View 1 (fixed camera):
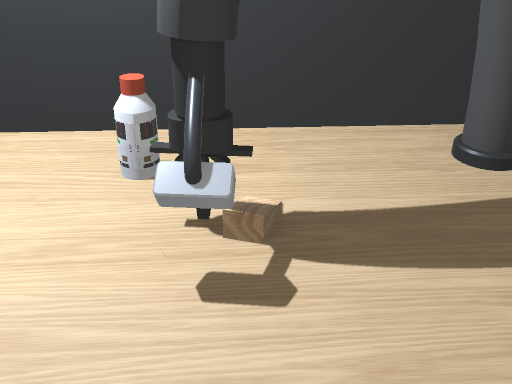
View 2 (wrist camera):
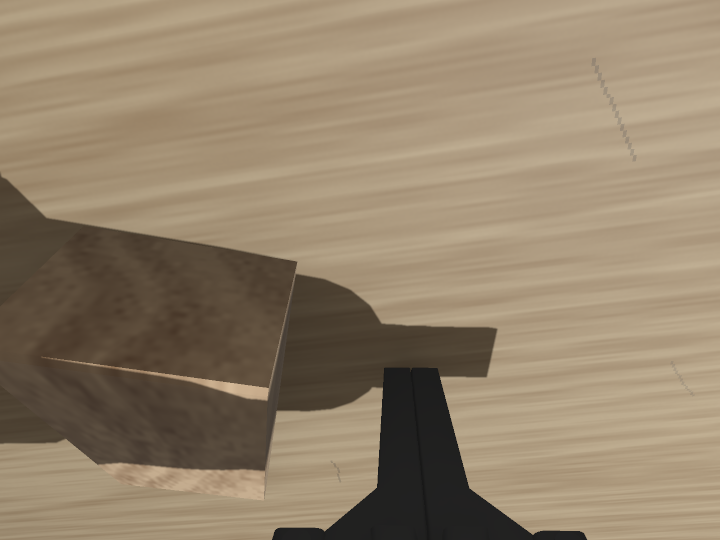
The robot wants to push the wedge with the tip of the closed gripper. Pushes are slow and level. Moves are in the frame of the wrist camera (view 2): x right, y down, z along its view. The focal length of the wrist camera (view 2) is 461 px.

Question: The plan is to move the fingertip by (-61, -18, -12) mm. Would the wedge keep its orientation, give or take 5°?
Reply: No
